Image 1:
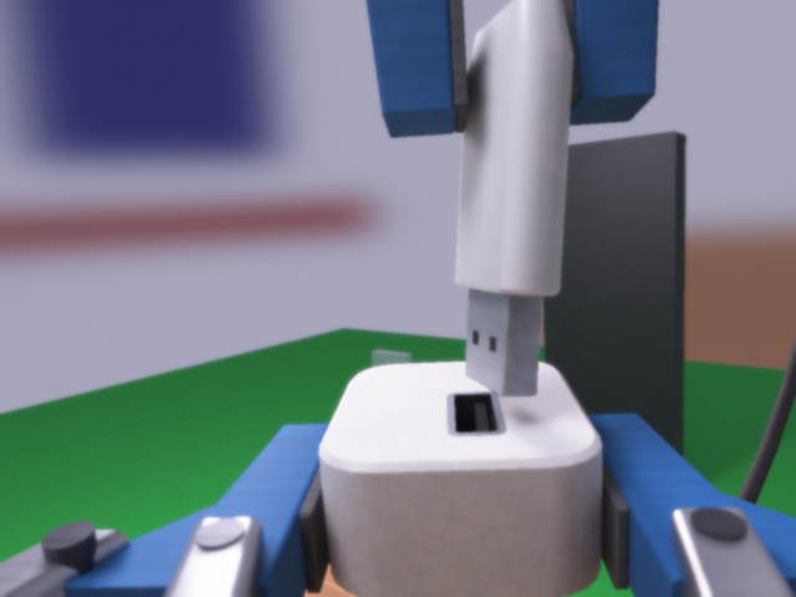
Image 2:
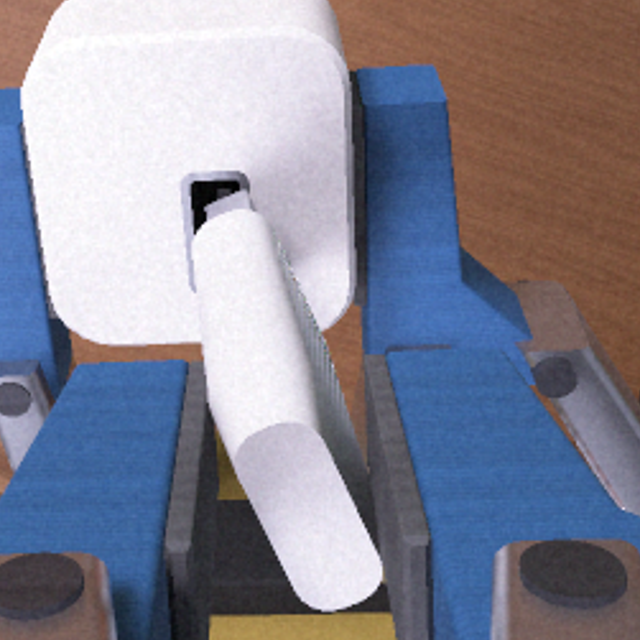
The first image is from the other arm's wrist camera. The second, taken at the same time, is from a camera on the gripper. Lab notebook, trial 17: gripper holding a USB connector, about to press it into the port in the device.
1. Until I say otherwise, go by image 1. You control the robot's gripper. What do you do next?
Tilt the USB connector's tail end 5 deg to the left and 7 deg toward the viewer, pivoting on its tip. Roll it 20 deg clockwise, as seen from its tail end. Move the USB connector 3 mm to the left. Then push it straight in.
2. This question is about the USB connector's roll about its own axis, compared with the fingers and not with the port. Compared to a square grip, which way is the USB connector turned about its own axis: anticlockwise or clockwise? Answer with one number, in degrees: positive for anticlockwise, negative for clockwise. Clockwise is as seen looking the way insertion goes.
20
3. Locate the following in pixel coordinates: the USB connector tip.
(498, 385)
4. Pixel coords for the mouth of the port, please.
(474, 411)
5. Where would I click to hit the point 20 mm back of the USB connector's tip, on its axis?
(506, 225)
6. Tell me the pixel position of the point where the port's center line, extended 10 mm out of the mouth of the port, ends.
(471, 335)
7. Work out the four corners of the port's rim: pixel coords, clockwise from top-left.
(453, 395), (490, 393), (498, 432), (455, 433)
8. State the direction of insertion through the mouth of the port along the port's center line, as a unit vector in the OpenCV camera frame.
[0.06, 0.98, 0.19]
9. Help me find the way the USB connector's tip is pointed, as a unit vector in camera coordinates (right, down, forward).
[-0.04, 1.00, 0.08]
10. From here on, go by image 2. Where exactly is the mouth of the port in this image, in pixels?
(218, 234)
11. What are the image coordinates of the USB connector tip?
(249, 247)
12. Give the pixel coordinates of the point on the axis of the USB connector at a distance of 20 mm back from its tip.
(270, 341)
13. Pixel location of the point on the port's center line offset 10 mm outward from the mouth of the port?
(216, 287)
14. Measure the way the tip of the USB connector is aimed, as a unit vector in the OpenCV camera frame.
[-0.03, -0.29, 0.96]
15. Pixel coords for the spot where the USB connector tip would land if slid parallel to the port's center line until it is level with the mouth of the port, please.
(249, 231)
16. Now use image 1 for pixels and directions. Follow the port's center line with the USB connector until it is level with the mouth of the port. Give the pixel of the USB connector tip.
(499, 410)
